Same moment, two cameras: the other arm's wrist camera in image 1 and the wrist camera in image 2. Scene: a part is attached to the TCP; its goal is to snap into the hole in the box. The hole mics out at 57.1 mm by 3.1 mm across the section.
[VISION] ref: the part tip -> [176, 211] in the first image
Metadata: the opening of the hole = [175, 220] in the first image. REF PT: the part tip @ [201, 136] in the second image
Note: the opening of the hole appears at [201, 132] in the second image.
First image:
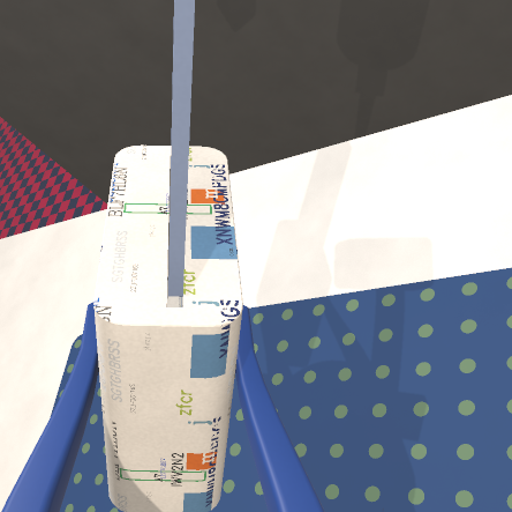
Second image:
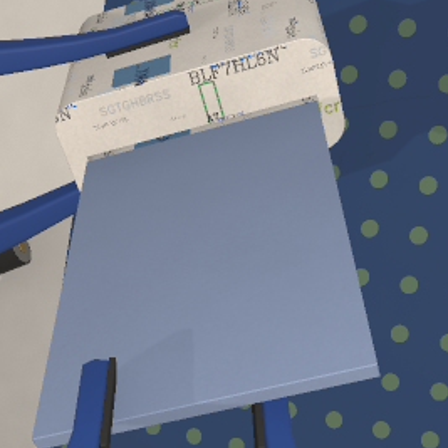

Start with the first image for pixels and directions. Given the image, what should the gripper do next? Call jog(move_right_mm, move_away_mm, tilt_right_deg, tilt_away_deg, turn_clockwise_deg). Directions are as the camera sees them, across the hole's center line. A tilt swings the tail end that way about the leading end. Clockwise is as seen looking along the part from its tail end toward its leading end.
jog(0.0, 0.0, 0, 0, 0)
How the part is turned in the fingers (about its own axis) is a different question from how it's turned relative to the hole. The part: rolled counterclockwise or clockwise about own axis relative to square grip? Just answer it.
counterclockwise
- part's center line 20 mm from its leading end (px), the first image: [178, 123]
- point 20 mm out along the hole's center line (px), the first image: [178, 134]
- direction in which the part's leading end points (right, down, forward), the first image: [-0.02, 0.75, 0.67]
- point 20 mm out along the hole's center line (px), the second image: [201, 170]
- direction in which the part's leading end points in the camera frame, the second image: [0.00, -0.64, 0.77]
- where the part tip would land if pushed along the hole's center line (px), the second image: [201, 132]
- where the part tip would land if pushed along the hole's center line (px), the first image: [175, 220]
